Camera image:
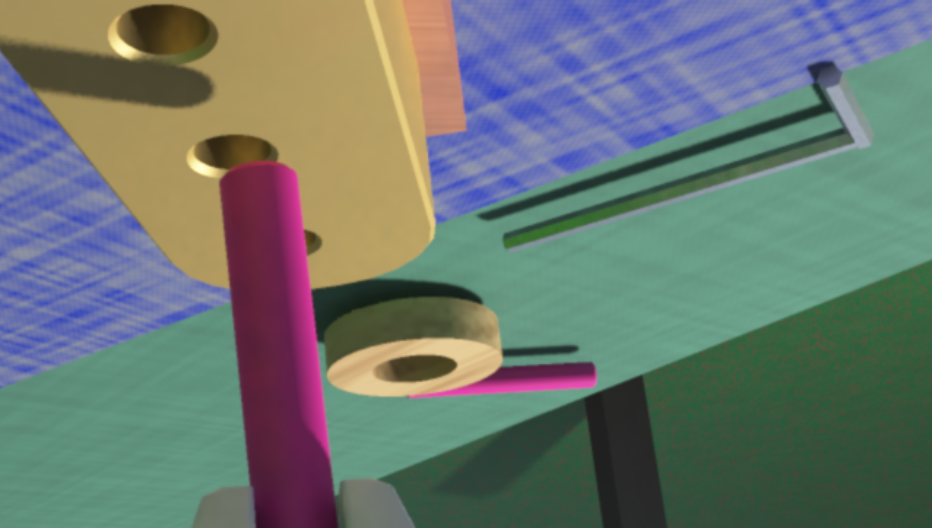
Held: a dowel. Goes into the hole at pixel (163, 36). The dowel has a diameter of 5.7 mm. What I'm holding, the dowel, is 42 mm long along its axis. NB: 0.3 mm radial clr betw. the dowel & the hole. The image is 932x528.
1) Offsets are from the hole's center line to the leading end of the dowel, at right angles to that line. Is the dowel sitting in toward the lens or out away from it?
out
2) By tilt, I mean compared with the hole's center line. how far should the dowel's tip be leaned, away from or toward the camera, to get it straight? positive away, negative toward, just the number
+6.3°
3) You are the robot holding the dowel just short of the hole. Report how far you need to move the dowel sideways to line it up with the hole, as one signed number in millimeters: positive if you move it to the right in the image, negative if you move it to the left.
-6.1 mm
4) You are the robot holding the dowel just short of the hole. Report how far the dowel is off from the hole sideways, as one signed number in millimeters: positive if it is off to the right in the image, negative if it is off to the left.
+6.1 mm
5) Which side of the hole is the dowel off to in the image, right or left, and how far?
Right, 6.1 mm
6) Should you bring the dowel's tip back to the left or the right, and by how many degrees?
The right, 2.8°
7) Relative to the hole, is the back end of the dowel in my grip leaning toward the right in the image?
Yes
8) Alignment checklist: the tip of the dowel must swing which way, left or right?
right
